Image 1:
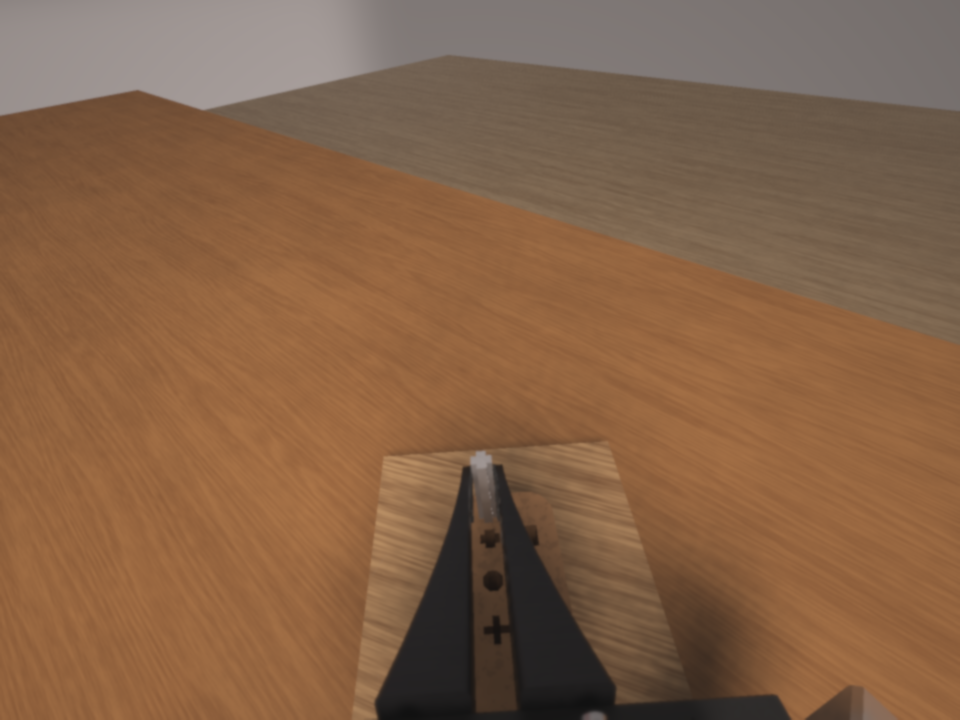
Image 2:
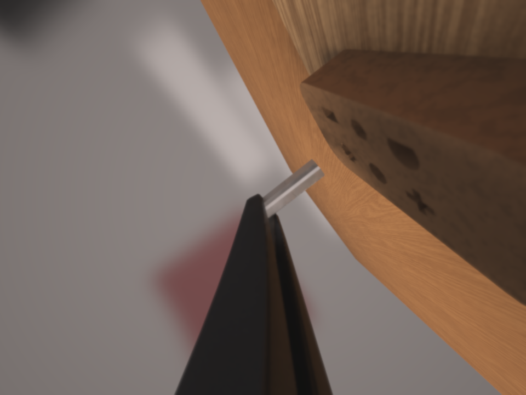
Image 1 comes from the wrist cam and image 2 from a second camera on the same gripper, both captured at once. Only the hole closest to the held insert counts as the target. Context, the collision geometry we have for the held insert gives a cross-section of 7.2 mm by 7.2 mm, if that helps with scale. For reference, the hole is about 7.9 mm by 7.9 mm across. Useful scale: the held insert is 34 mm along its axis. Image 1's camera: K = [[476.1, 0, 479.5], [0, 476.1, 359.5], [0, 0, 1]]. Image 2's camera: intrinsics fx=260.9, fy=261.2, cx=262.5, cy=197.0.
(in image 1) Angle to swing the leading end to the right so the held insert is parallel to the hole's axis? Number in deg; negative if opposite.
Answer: -2.7

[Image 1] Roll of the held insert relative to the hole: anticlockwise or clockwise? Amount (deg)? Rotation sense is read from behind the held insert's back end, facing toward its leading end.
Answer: clockwise, 0.7°

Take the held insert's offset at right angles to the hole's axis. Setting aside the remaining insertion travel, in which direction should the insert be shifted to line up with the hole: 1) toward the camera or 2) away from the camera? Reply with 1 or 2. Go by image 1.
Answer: 1

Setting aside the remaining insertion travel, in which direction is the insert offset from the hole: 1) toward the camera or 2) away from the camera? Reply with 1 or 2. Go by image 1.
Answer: 2

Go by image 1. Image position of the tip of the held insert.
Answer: (488, 514)

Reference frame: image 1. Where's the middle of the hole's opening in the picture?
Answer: (490, 538)

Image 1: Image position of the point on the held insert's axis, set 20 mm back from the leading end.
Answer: (484, 484)

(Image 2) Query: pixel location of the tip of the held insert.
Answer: (318, 167)

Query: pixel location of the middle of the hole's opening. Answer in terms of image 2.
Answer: (348, 153)

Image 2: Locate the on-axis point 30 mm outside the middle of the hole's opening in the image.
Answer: (279, 202)

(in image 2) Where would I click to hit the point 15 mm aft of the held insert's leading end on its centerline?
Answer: (286, 192)

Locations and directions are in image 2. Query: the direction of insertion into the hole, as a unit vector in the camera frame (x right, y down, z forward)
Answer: [0.80, -0.58, -0.11]

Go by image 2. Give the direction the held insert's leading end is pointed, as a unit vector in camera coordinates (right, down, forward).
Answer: [0.78, -0.61, -0.14]

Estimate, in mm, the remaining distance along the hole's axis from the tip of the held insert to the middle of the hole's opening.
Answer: 11 mm

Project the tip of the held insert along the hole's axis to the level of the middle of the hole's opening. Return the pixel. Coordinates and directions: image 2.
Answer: (342, 149)

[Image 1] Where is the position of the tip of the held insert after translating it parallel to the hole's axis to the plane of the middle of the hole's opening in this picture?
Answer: (489, 528)

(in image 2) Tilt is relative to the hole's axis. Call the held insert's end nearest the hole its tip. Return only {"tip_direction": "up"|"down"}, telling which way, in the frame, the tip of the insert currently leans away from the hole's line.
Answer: {"tip_direction": "up"}

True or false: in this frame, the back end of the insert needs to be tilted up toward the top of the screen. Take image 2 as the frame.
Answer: True

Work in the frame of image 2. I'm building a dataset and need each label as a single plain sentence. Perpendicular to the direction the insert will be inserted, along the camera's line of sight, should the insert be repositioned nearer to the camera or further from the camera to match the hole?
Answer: It should be repositioned nearer to the camera.

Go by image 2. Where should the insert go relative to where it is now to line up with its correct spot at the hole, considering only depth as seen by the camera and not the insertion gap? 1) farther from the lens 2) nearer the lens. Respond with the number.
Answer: 2
